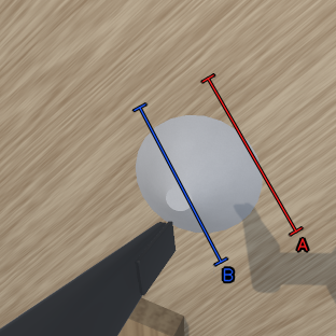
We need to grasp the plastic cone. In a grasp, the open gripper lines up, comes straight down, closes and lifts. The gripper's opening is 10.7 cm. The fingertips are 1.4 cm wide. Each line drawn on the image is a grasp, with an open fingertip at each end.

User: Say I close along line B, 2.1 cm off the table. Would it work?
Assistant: No
